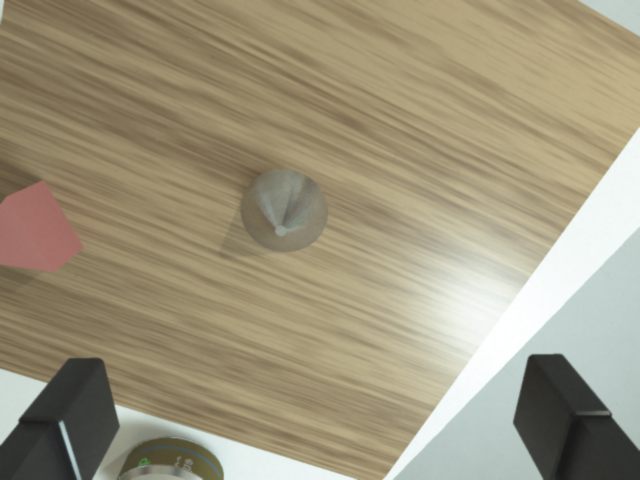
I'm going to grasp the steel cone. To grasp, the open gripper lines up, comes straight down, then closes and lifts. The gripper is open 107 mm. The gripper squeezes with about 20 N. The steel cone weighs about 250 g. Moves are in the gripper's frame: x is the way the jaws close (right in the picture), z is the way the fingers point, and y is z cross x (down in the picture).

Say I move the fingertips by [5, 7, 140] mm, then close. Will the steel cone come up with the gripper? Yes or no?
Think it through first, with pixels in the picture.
Open fingertips: [231, 225] and [418, 224]
Their height above the table: 38 mm
Way in: clear.
Between the pads: nothing. They close 5 mm short of it.
Answer: No

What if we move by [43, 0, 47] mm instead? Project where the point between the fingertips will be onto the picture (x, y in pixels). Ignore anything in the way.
[432, 298]

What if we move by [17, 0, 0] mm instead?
[381, 391]

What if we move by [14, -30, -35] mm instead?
[406, 400]

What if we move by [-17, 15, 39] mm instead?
[268, 345]
